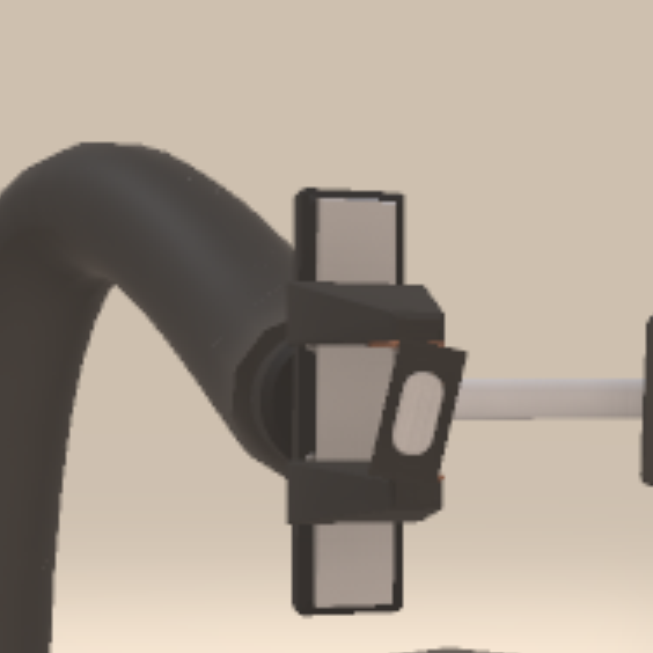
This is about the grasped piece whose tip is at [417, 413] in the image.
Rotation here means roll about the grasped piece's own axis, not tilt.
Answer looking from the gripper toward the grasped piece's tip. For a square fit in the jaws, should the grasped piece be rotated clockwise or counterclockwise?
Clockwise
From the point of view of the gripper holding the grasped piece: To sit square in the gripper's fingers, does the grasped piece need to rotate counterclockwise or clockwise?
Clockwise
